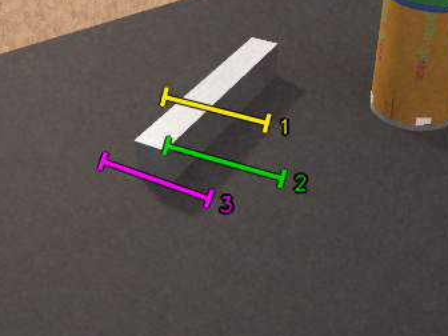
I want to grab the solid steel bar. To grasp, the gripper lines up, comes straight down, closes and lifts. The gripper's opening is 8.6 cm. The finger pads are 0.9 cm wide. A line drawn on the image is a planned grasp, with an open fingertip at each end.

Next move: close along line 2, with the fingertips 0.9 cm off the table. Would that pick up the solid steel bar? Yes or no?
No
